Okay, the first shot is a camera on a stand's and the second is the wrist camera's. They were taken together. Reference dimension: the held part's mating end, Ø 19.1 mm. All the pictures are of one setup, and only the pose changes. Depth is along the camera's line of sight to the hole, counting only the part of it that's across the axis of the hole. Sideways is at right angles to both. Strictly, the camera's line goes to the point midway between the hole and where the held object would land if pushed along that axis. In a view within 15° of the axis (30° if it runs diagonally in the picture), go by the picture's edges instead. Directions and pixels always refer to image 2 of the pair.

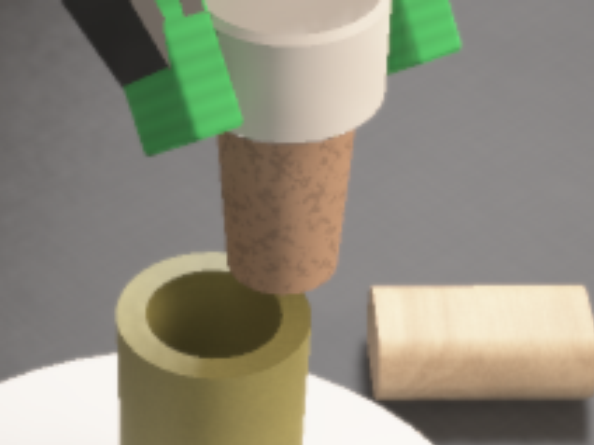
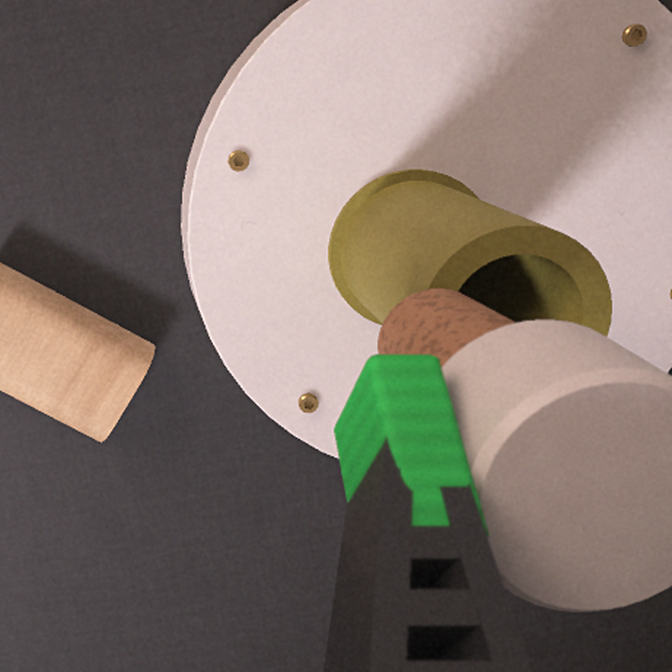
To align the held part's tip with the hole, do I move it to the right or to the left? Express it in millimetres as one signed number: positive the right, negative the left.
13.1
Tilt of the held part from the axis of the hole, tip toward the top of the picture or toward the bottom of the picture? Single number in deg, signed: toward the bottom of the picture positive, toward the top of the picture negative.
-1.3
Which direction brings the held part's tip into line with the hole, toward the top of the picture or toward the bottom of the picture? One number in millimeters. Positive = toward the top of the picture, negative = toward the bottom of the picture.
2.6

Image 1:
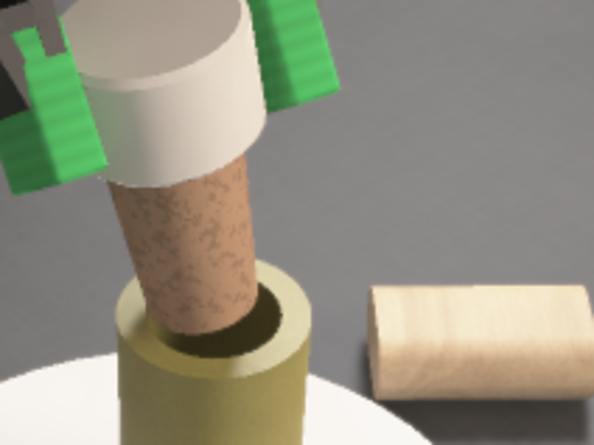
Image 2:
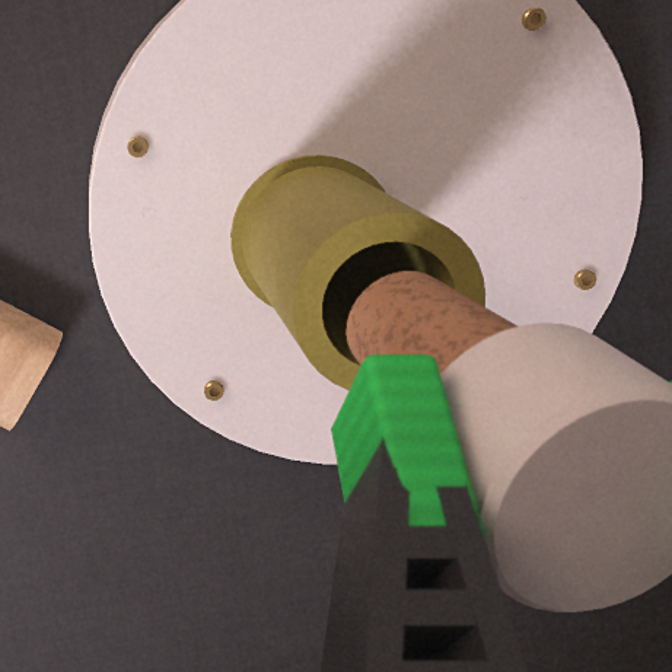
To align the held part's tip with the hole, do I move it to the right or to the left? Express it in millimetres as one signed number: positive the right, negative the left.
-1.0
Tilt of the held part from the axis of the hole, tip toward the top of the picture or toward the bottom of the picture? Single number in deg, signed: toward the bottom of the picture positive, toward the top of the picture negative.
-5.9
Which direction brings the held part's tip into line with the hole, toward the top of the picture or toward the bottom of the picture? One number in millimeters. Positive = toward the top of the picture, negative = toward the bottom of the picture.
1.8

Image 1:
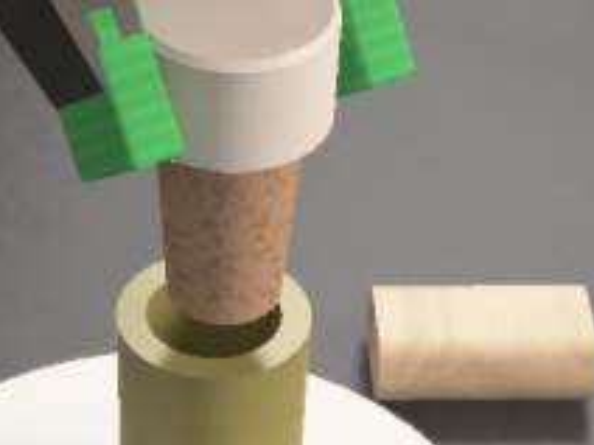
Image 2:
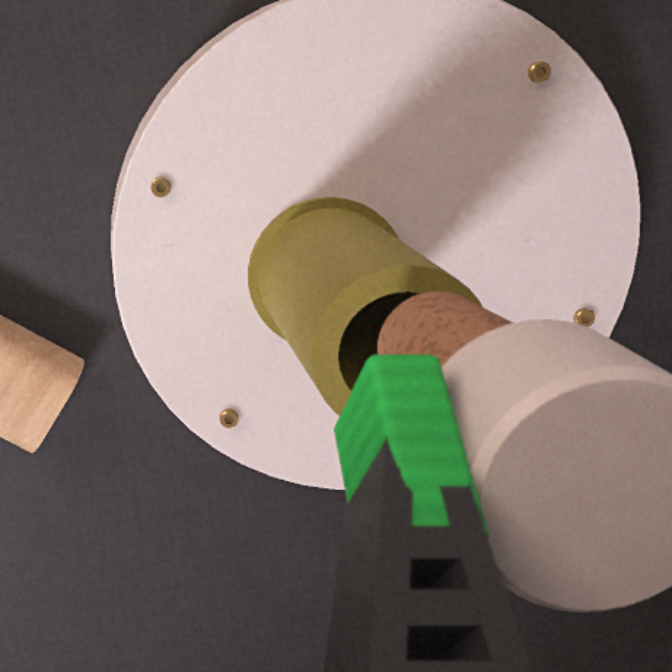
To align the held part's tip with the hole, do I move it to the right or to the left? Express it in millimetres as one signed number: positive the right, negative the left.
-1.3
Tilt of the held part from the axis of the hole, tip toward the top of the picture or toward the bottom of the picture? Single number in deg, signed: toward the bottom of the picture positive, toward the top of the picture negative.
0.6
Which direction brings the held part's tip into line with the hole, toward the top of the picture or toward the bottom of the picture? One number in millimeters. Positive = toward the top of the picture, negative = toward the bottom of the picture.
-4.5

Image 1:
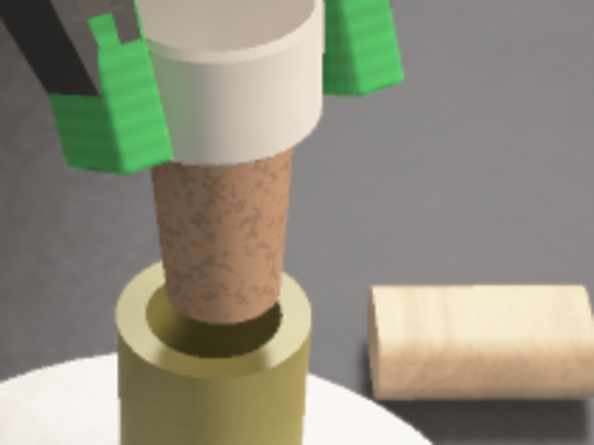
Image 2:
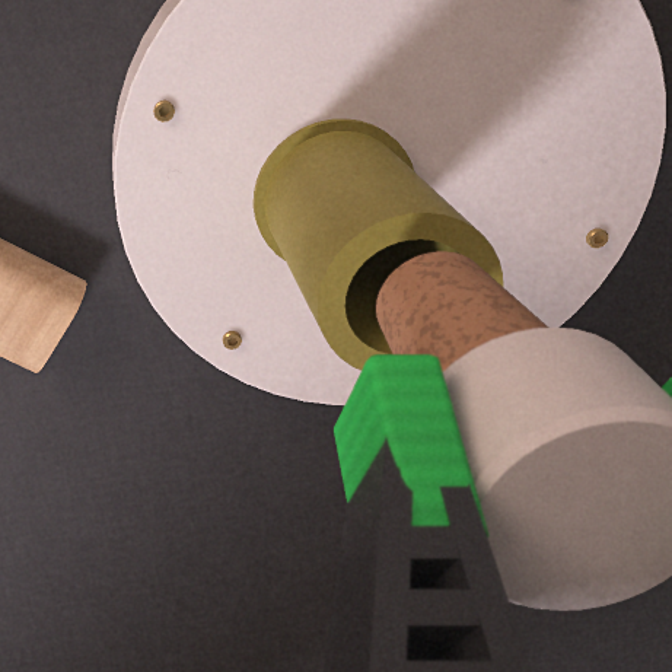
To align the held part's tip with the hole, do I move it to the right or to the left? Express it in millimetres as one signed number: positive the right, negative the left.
-2.3
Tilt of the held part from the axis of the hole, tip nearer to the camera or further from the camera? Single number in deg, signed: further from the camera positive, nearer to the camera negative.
-2.8
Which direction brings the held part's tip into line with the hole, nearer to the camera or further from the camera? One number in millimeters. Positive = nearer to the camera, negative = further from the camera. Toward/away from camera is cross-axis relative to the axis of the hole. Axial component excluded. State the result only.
-2.1

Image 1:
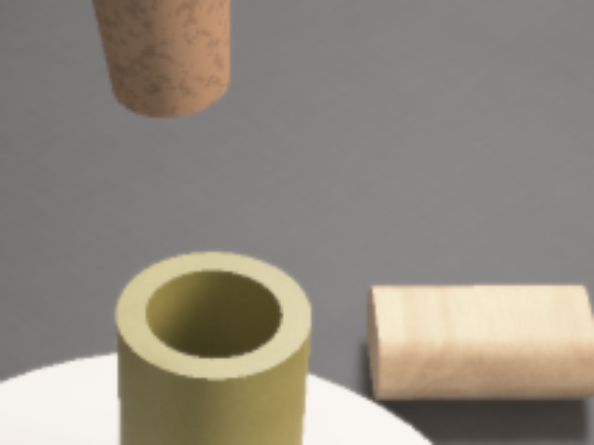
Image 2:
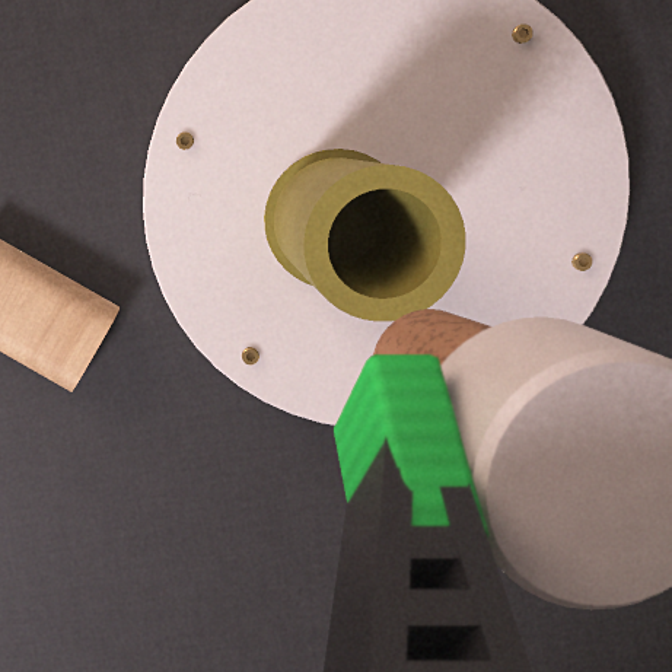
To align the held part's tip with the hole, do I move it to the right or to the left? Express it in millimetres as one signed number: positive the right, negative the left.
0.7
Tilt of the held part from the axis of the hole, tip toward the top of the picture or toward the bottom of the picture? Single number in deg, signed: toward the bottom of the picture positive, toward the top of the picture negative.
-0.4
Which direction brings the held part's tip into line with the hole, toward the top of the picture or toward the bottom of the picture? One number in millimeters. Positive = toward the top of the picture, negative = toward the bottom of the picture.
13.8
